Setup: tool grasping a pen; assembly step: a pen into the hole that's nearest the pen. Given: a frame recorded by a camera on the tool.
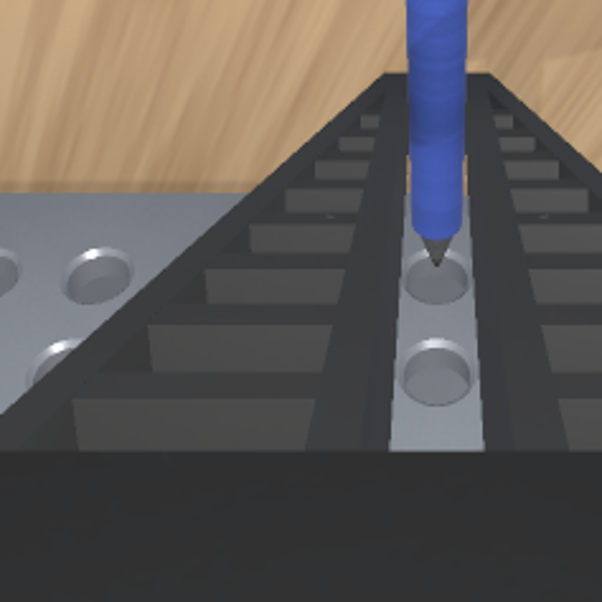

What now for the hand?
It's lined up and straight, so push it straight in.
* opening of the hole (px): (436, 275)
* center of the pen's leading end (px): (436, 265)
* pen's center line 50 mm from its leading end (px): (436, 34)
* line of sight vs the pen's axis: 40°
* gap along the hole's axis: 2.7 mm
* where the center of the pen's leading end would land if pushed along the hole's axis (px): (436, 275)
